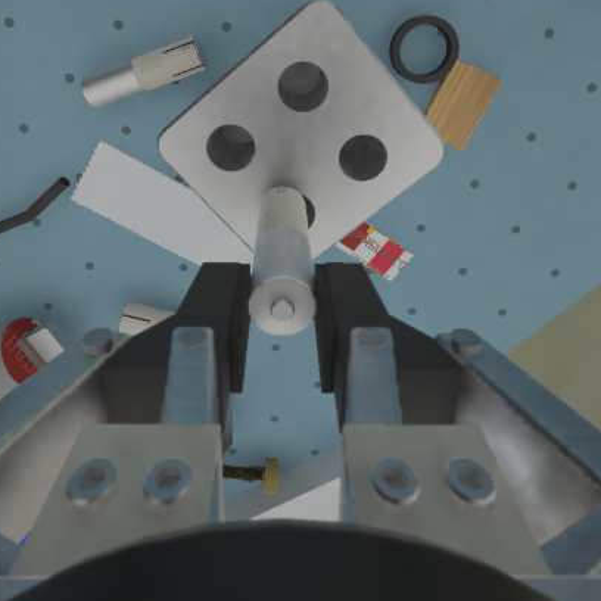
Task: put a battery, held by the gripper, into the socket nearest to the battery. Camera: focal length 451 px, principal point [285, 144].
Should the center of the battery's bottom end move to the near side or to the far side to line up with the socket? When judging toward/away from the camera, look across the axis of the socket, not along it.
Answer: far side
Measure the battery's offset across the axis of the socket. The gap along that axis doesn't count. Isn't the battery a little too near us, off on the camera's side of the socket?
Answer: Yes
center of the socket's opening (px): [291, 214]
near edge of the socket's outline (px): [291, 192]
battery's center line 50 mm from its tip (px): [282, 307]
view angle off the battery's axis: 24°
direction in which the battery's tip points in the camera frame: [0.00, -0.28, 0.96]
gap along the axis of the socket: 1.9 mm
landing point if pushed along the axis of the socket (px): [282, 205]
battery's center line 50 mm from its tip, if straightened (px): [282, 304]
